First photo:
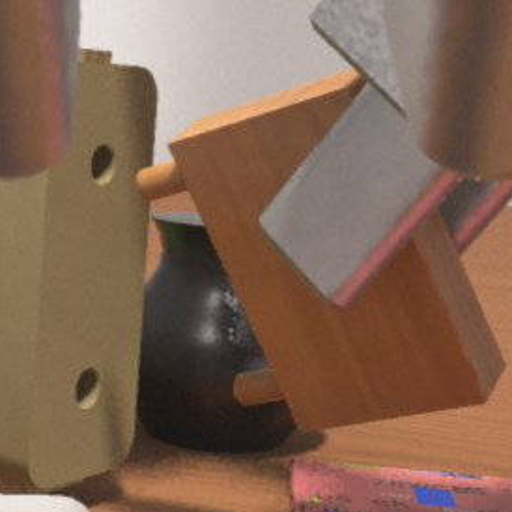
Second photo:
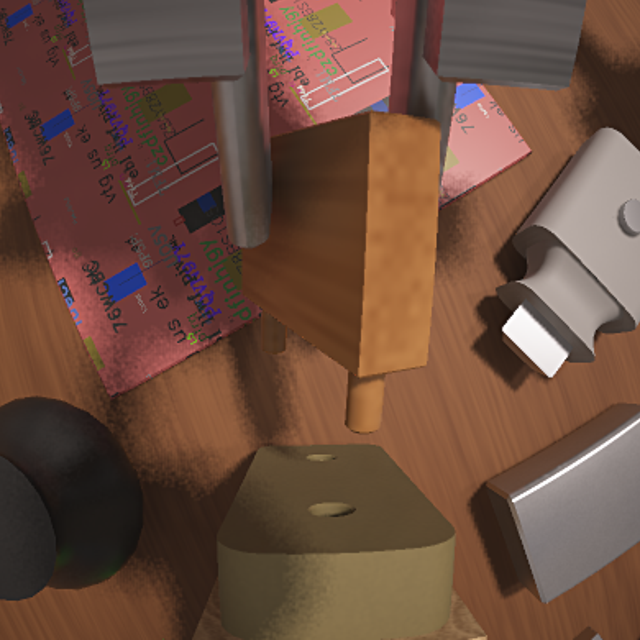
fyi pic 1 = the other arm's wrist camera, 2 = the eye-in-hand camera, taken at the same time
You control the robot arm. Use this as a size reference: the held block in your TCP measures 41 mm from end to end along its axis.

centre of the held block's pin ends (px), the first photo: [192, 289]
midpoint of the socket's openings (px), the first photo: [95, 276]
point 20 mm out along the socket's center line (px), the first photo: [201, 294]
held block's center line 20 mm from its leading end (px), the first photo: [302, 263]
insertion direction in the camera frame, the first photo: [-0.81, -0.08, 0.57]
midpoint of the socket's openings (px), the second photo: [325, 478]
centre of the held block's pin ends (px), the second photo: [310, 383]
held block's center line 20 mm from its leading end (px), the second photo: [314, 265]
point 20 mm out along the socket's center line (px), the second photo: [324, 363]
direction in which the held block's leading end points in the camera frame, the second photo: [-0.03, 1.00, 0.09]
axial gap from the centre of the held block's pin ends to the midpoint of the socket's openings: 17 mm
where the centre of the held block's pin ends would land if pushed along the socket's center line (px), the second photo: [310, 478]
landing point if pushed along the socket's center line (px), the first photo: [105, 275]
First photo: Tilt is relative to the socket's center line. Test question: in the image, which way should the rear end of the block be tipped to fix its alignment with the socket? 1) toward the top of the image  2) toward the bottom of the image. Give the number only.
2
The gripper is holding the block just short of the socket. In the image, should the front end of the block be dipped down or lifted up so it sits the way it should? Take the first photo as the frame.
up
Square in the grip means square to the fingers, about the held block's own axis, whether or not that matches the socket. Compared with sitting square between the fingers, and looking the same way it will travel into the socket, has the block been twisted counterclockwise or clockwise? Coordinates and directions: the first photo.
counterclockwise
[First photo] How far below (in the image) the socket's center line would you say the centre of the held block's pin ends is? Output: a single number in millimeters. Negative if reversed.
0
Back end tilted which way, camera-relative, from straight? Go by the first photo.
Toward the camera.
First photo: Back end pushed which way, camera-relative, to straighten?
Away from the camera.
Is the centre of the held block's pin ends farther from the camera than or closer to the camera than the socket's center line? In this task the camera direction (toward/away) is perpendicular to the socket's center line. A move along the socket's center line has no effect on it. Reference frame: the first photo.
farther
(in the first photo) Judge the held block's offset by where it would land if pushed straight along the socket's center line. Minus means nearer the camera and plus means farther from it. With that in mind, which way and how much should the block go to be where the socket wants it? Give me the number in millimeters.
-2 mm
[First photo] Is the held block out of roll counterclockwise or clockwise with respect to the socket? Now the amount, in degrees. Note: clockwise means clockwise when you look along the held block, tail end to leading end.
23.3 degrees counterclockwise
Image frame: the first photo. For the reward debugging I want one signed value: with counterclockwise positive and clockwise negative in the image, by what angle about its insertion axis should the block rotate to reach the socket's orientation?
-23.3°
